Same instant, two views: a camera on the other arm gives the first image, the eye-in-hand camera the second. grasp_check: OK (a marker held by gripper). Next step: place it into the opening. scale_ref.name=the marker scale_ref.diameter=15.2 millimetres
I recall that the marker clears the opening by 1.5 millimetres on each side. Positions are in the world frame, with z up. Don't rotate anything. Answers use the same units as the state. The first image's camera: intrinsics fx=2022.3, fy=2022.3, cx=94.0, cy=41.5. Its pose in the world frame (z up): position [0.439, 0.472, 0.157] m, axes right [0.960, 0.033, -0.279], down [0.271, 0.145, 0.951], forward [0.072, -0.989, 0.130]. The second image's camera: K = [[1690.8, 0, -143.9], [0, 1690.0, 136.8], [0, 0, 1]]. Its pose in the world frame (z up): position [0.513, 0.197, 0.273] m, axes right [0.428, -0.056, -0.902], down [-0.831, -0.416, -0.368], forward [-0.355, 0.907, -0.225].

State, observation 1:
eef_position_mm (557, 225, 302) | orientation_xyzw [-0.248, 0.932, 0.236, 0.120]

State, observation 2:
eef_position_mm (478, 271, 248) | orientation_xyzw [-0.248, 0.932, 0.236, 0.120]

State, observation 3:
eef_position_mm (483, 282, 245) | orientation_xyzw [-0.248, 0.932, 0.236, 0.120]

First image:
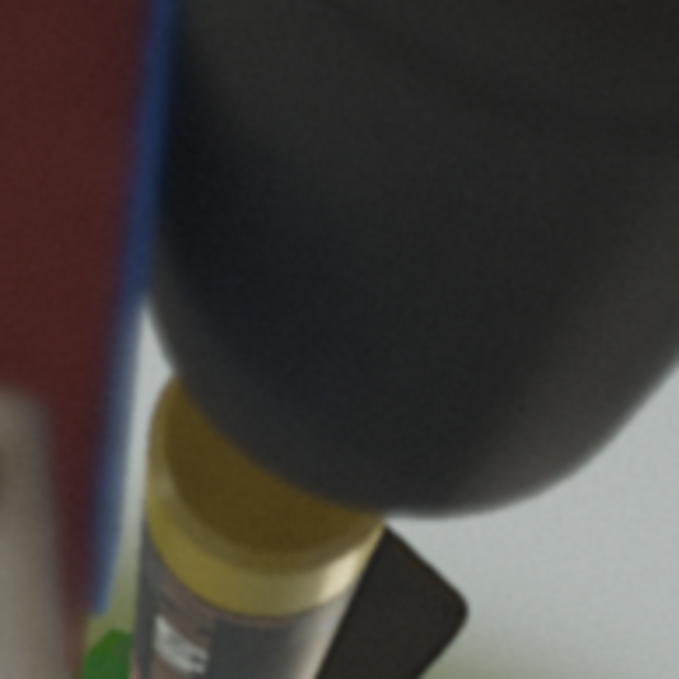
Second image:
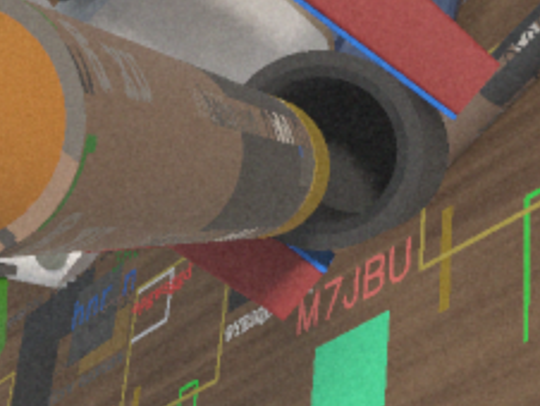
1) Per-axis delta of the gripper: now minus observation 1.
(-74, 57, -57)
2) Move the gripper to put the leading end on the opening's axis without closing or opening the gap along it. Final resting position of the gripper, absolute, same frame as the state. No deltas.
(486, 282, 244)
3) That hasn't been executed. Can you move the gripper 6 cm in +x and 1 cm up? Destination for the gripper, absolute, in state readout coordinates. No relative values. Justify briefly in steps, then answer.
Now at (483, 282, 245)
Move by (60, 0, 10)
x: 483 + 60 = 543
y: 282 + 0 = 282
z: 245 + 10 = 255
=> (543, 282, 255)
